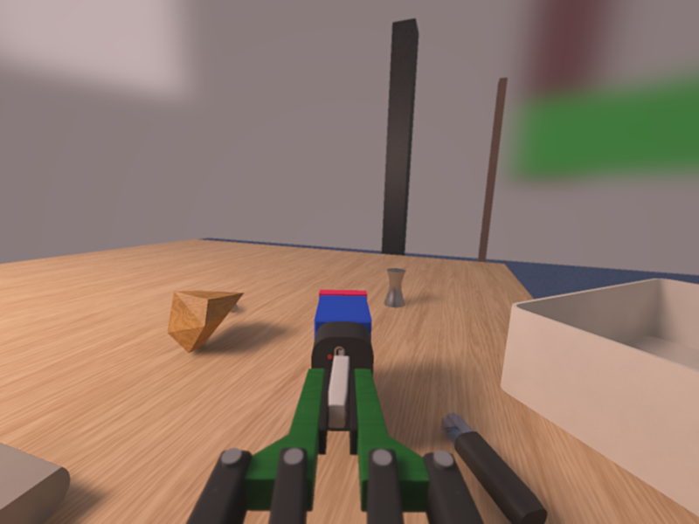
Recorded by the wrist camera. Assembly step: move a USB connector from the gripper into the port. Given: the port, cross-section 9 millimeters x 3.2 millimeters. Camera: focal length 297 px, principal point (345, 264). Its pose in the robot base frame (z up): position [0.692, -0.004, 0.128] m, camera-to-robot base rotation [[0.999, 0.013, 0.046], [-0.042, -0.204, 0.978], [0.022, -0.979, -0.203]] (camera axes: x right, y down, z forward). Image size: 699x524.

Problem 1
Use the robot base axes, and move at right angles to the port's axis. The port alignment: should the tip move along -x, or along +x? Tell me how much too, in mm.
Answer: -x, 1.4 mm
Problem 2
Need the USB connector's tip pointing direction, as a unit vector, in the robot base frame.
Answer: [0.08, 1.00, 0.00]
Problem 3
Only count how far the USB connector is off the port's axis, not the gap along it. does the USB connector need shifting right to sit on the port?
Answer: no
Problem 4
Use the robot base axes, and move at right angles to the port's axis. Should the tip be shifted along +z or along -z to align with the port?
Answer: -z
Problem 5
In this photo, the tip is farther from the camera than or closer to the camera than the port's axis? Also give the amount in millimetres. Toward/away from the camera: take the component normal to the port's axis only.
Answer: closer, 3.6 mm
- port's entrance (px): (339, 356)
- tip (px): (342, 358)
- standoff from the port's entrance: 7.7 mm
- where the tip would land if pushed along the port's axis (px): (342, 349)
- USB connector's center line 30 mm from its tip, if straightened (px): (342, 402)
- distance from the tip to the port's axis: 3.9 mm
